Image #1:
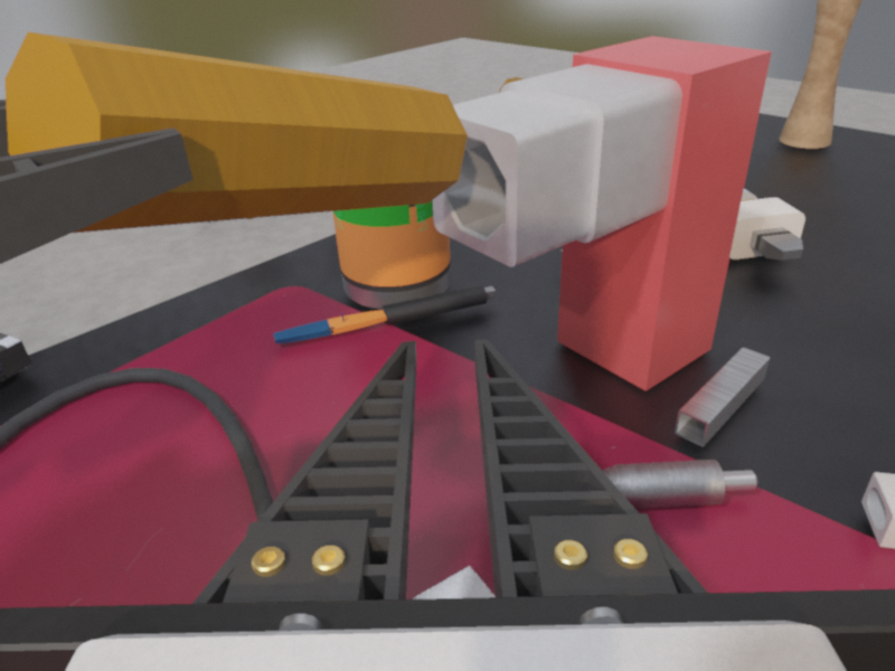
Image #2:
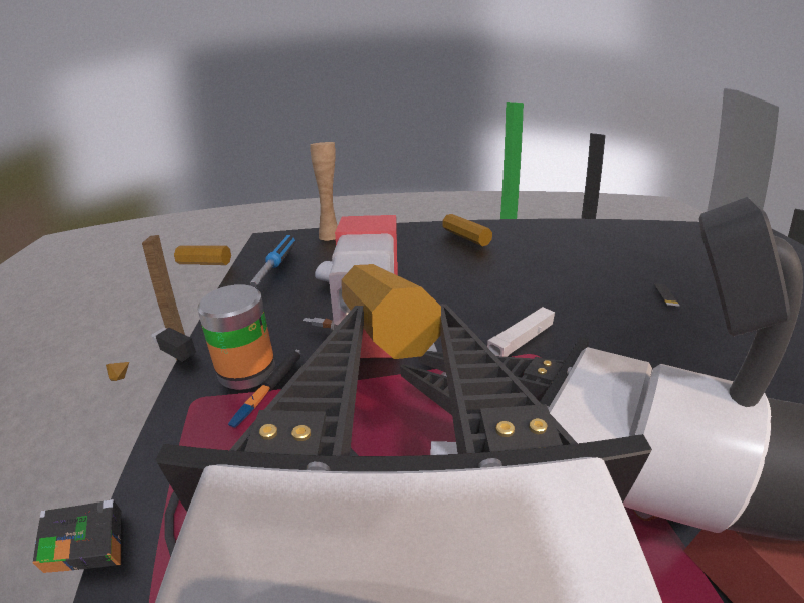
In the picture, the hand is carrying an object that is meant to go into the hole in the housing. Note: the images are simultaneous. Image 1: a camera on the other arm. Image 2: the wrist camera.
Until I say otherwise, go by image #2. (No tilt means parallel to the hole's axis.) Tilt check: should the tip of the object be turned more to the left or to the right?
right
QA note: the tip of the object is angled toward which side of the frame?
Left
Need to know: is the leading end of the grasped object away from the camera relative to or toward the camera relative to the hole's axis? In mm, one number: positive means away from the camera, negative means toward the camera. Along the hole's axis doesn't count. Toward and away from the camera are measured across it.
-17.2
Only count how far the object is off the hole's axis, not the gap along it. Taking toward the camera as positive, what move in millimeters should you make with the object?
-17.2 mm
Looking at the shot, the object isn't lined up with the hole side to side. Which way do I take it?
Left
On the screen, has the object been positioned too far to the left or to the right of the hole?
It has been positioned too far to the right.
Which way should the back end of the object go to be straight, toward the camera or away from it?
Away from the camera, by 19.7°.
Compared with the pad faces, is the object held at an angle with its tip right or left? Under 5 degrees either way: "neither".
Left
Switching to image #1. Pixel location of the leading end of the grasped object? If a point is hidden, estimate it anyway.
[420, 145]
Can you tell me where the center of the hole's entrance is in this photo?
[471, 188]
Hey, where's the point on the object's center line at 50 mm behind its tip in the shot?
[244, 140]
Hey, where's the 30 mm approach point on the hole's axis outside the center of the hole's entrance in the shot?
[375, 220]
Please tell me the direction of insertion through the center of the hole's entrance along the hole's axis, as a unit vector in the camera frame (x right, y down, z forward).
[0.78, -0.37, 0.50]
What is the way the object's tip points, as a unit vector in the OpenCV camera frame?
[0.57, -0.21, 0.79]
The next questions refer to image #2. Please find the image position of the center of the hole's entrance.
[360, 299]
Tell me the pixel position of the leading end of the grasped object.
[364, 287]
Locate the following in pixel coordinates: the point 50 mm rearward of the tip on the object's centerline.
[386, 305]
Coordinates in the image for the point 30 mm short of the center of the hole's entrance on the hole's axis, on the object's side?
[355, 325]
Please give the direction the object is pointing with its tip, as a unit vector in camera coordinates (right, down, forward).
[-0.27, -0.18, 0.95]
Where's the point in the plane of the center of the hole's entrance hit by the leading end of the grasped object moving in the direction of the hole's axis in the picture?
[366, 273]
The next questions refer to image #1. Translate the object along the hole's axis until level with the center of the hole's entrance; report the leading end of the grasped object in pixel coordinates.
[481, 128]
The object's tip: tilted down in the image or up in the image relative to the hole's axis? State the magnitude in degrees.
Down, 9.0 degrees
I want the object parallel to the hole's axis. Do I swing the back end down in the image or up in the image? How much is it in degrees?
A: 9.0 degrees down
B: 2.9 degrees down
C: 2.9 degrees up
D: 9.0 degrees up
A
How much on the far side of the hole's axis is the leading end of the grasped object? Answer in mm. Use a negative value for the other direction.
-11.0
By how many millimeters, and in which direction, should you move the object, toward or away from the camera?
11.0 mm away from the camera
